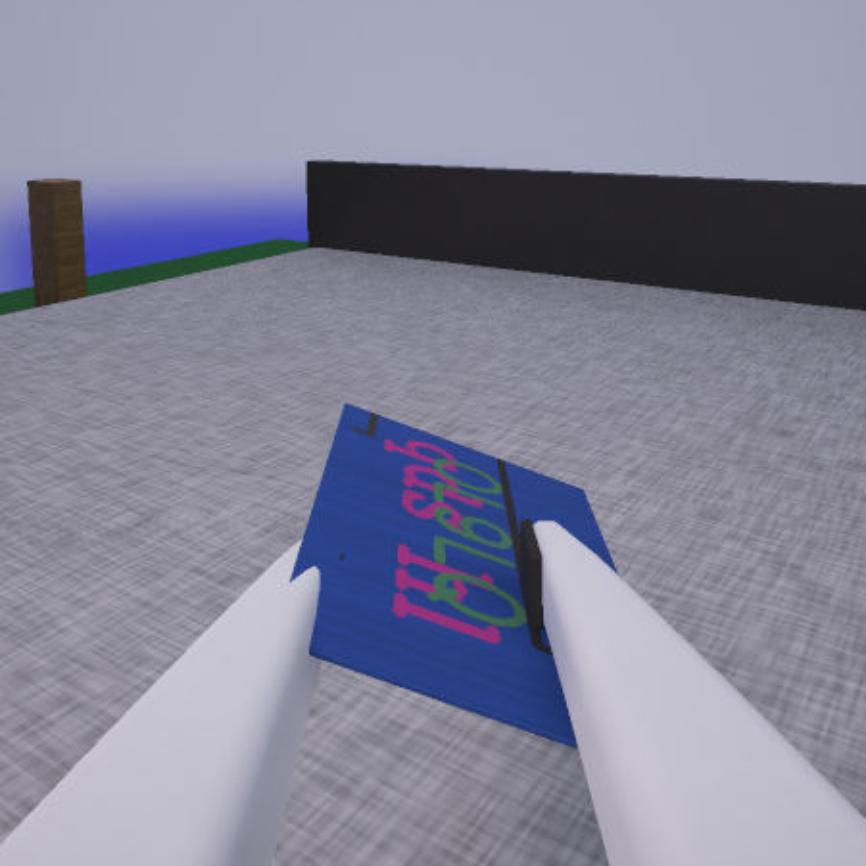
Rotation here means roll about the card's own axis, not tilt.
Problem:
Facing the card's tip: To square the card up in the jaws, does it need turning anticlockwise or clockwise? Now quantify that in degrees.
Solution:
Clockwise, 21.3 deg

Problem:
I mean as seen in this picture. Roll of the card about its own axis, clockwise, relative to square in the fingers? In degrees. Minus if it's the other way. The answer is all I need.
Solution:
21.3
